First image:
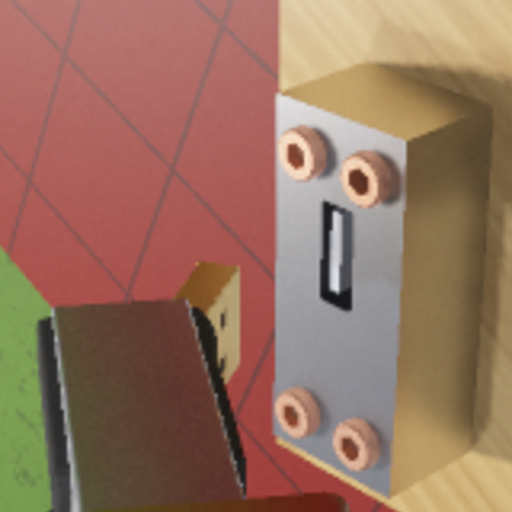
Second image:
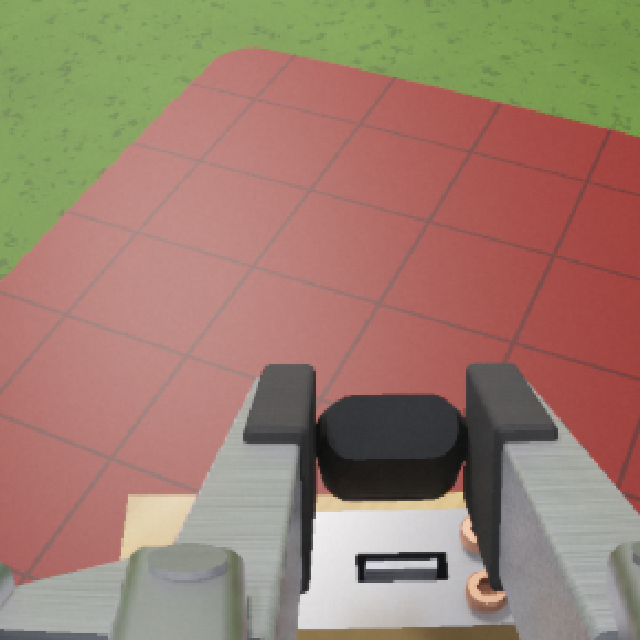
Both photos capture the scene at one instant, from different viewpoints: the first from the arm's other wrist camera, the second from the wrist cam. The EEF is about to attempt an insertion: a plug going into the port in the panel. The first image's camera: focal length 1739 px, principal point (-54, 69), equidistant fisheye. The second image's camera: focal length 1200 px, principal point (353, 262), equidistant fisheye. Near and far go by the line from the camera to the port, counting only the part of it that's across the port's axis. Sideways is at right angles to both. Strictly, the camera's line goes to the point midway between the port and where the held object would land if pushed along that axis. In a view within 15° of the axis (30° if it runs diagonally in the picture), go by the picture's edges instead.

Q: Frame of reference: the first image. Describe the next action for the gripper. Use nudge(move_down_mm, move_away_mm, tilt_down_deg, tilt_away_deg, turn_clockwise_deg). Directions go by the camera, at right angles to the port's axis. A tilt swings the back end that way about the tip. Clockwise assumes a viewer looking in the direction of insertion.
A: nudge(-0.4, -3.1, -18, 23, -1)
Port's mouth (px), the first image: (336, 256)
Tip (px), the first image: (220, 312)
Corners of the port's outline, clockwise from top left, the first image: (321, 199), (354, 212), (351, 314), (319, 299)
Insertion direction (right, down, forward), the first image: [0.83, -0.25, 0.51]
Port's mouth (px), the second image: (401, 566)
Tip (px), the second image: (388, 484)
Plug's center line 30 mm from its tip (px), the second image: (391, 437)
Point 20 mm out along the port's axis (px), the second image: (407, 474)
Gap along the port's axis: 15.3 mm
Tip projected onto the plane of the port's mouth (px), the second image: (385, 553)
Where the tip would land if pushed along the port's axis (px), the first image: (321, 267)
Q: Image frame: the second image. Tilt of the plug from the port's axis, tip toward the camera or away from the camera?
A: Away
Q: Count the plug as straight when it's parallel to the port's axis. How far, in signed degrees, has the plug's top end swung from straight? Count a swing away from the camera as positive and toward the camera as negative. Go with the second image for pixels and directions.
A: -29°
